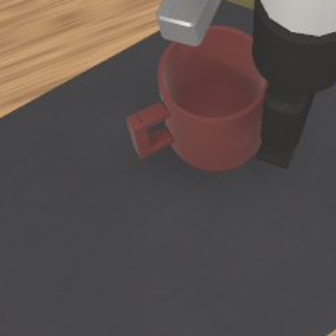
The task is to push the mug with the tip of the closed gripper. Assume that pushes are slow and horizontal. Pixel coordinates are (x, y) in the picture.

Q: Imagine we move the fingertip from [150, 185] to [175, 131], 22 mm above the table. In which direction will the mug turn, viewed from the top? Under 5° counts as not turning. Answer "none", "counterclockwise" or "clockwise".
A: clockwise
